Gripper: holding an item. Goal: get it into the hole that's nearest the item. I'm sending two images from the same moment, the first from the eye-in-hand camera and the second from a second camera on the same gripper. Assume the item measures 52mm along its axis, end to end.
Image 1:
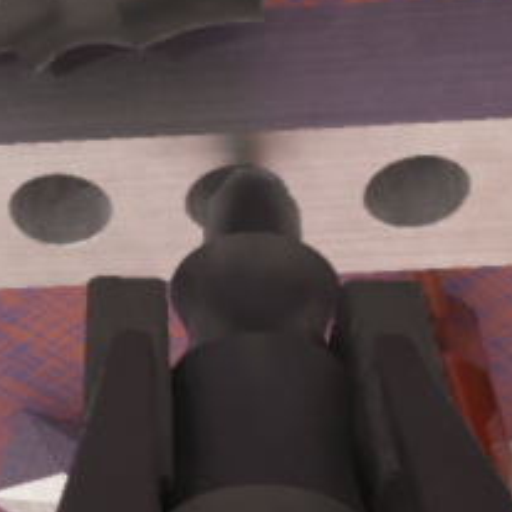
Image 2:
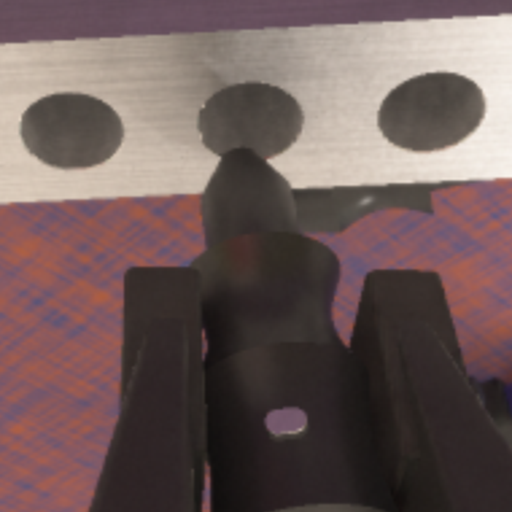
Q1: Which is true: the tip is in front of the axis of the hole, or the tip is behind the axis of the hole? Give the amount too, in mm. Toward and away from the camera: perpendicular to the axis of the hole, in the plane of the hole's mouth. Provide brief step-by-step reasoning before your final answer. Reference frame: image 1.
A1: Image 1: tip at [250, 183], hole at [237, 202]
Image 2: tip at [239, 161], hole at [250, 123]
Let g be the gap along the axis, d the offset away from image 1's camera, and s the offset to the right in image 1
s ≈ 2.1 mm
In image 1 it looks -2.4 mm out along the axis: 0.72 g + 0.69 d - 0.01 s = -2.4
In image 2 it looks 5.0 mm out along the axis: 0.67 g - 0.74 d + 0.02 s = 5.0
Solving: g = 1.7 mm, d = -5.2 mm
Answer: In front, 5.2 mm
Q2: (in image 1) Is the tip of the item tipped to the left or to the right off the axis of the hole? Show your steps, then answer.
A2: Tip at [250, 183]
30 mm back along its center line: [257, 362]
If it were straight, that would be at [275, 375]
The difference has a component of 16.2 px to the left
At about 9.15 px/mm, that's 16.2 / 9.15 = 1.8 mm
Its rear end leans asin(1.8 / 30) = 3° that way, so its tip points to the right
Answer: Right
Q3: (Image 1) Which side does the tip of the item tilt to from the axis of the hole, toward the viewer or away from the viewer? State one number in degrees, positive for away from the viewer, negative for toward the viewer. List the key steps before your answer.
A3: Tip at [250, 183]
30 mm back along its center line: [257, 362]
If it were straight, that would be at [275, 375]
The difference has a component of 13.5 px toward the viewer
At about 5.39 px/mm, that's 13.5 / 5.39 = 2.5 mm
Its rear end leans asin(2.5 / 30) = 5° that way, so its tip points away from the viewer
Answer: 5
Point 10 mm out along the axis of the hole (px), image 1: [243, 258]
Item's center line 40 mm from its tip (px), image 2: [287, 435]
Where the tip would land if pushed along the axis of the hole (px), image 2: [239, 152]
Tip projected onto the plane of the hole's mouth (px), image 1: [249, 174]
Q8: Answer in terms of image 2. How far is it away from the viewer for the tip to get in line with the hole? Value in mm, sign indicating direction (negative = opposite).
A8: -5.3
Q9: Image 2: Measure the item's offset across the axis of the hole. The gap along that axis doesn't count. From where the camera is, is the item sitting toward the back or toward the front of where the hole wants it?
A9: back
